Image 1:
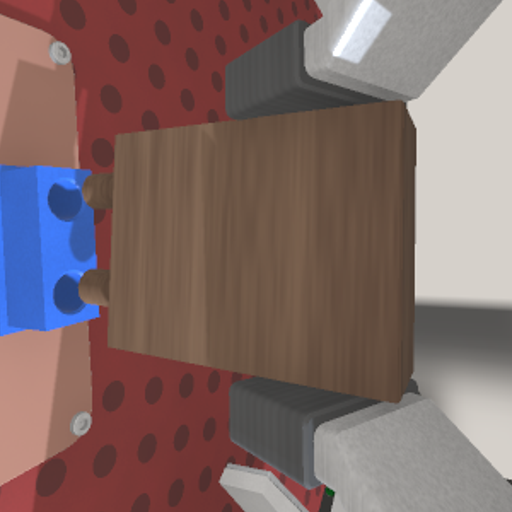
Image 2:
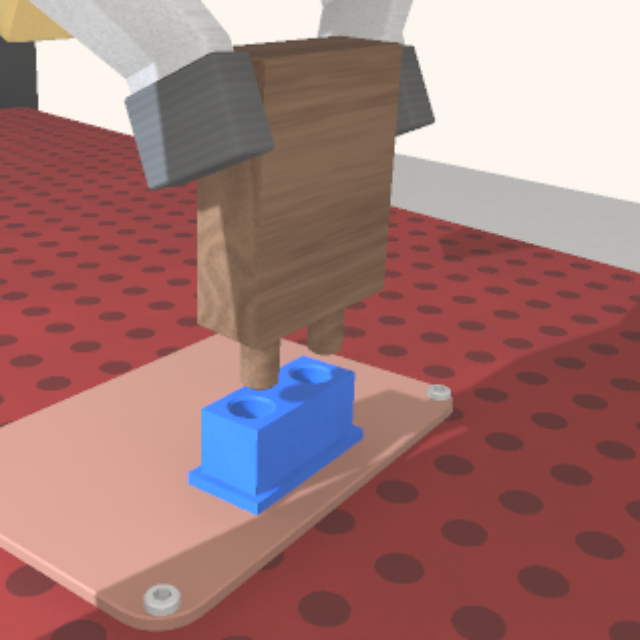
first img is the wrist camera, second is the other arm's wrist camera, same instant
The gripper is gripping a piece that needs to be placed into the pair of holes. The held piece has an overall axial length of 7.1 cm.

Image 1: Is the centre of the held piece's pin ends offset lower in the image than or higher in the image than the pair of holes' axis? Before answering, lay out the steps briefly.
Tip at (92, 238), pair of holes at (69, 245)
Gap along the axis ≈ 6.2 mm
Pushed straight in, it lands at (75, 239)
Its miss has a component of 6.5 px toward the top of the picture
Scale that way ≈ 4.06 px/mm
Offset = 6.5 / 4.06 = 1.6 mm
Answer: higher
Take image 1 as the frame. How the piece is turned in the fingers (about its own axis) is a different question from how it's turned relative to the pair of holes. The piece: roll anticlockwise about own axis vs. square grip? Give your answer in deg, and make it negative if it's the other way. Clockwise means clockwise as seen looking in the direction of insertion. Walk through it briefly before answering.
Across its tip, its midline runs from (89, 303) to (94, 174)
Square in the fingers, that would run from (89, 303) to (94, 174)
So it's rolled about 0°
Answer: 0
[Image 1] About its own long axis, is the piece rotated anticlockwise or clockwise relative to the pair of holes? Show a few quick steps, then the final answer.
Across its tip, its midline runs from (89, 303) to (94, 174)
Matched to the pair of holes, that would run from (93, 302) to (91, 174)
So it's rolled about 4° clockwise
Answer: clockwise
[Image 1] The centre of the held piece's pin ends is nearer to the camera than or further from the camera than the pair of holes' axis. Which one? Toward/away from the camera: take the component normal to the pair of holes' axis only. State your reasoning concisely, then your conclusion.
Image 1: tip at (92, 238), pair of holes at (69, 245)
Image 2: tip at (293, 364), pair of holes at (282, 389)
Let g be the gap along the axis, d the offset away from image 1's camera, and s the offset downward in image 1
s ≈ -1.6 mm
In image 1 it looks 5.0 mm out along the axis: 0.6 g + 0.8 d + 0.01 s = 5.0
In image 2 it looks 5.7 mm out along the axis: 0.9 g - 0.26 d - 0.34 s = 5.7
Solving: g = 6.2 mm, d = 1.6 mm
Answer: further
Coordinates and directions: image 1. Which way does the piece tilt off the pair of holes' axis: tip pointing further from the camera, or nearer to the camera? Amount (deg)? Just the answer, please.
3° nearer
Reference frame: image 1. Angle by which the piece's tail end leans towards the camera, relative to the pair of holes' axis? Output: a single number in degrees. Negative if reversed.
-3
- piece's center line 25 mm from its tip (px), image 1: (176, 241)
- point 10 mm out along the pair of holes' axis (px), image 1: (97, 245)
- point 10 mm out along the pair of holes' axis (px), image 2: (283, 348)
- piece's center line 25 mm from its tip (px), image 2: (297, 261)
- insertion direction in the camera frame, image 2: [-0.03, 0.97, 0.25]
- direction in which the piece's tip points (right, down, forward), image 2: [-0.04, 0.95, 0.32]
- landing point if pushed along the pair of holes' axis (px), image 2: (292, 389)
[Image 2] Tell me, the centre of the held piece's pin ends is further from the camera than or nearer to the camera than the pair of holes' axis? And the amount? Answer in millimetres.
0.2 mm further
